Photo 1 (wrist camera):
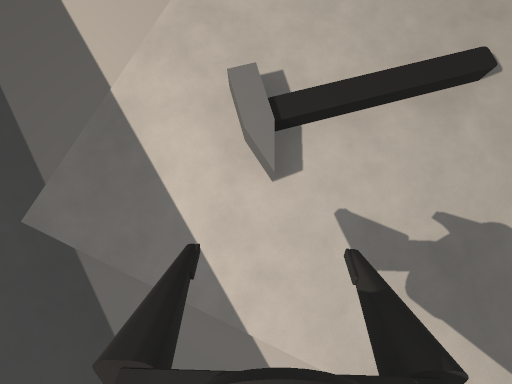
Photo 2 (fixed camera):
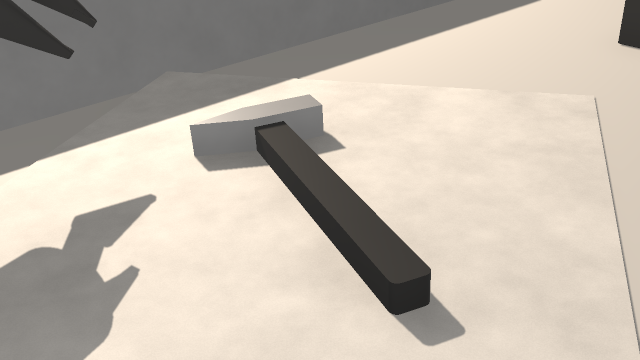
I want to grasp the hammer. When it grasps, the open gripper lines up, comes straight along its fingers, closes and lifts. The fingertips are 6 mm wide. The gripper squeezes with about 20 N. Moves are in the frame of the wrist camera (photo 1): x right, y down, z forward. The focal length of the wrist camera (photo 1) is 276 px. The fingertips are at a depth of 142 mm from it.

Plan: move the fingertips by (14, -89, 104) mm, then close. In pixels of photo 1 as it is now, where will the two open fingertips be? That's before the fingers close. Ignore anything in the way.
(239, 123) and (322, 126)

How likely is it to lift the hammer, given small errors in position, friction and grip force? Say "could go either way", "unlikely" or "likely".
could go either way

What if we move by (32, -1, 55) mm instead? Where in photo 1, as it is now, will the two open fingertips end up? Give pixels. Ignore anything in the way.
(261, 229) and (364, 233)

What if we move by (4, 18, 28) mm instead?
(215, 267) and (336, 271)
